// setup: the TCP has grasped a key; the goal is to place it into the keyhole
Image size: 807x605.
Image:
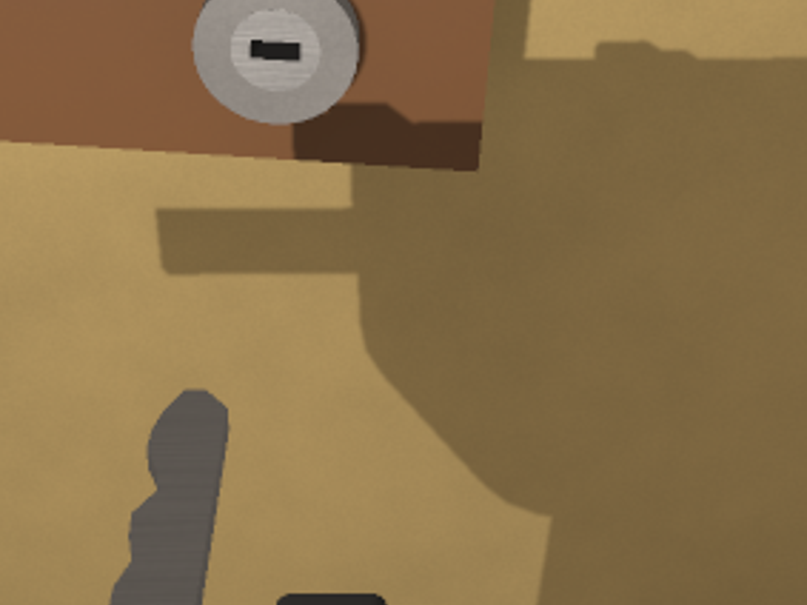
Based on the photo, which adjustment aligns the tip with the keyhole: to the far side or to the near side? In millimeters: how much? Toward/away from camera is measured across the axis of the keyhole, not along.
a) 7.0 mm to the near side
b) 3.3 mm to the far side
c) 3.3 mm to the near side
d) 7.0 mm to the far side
c
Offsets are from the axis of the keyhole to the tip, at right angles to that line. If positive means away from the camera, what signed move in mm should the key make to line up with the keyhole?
-3.3 mm
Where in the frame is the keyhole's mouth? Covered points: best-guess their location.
[275, 50]
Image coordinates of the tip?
[195, 400]
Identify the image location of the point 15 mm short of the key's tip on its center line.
[175, 505]
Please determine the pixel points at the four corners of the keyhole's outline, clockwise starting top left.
[250, 39], [301, 43], [300, 61], [250, 58]
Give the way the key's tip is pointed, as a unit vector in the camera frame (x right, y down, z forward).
[-0.05, -0.44, 0.90]
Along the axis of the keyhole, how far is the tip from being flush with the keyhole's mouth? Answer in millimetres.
76.6 mm
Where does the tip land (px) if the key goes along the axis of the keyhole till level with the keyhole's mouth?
[275, 72]
